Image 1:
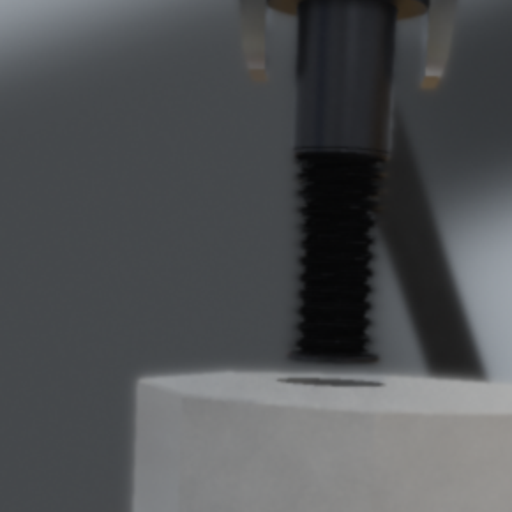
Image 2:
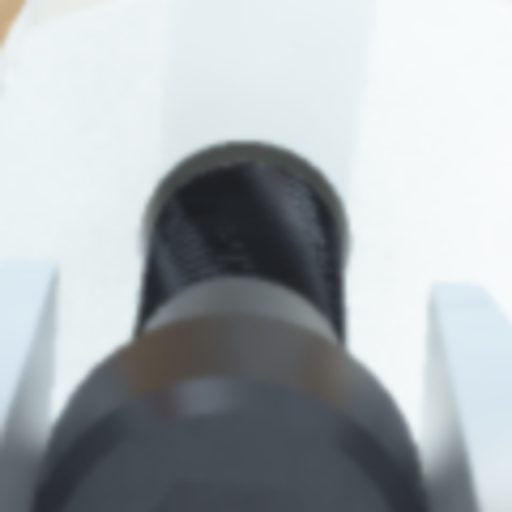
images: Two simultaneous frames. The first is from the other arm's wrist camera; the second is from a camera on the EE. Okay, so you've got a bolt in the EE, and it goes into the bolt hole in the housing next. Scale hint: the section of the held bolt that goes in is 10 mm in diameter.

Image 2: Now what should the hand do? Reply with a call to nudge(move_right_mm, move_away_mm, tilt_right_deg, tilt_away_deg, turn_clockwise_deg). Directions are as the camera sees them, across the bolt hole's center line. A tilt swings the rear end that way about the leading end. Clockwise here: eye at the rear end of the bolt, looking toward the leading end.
nudge(0.0, 0.1, 0, 0, 0)
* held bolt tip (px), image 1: (332, 361)
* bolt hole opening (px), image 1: (331, 382)
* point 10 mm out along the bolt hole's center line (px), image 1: (335, 280)
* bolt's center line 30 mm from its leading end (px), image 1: (345, 51)
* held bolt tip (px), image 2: (244, 251)
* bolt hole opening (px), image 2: (244, 243)
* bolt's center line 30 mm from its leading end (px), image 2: (233, 461)
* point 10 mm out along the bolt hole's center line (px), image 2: (241, 303)
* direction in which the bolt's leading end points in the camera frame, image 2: [0.02, -0.21, 0.98]
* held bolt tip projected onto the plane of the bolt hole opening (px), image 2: (245, 240)
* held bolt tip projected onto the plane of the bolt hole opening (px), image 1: (331, 382)
